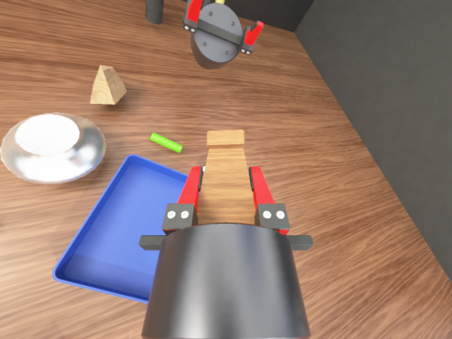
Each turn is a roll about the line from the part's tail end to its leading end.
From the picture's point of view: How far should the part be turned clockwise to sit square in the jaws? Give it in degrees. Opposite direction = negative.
5
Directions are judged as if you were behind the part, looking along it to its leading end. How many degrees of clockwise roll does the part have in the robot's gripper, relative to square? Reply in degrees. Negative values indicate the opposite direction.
-5
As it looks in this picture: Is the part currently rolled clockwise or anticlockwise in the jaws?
anticlockwise
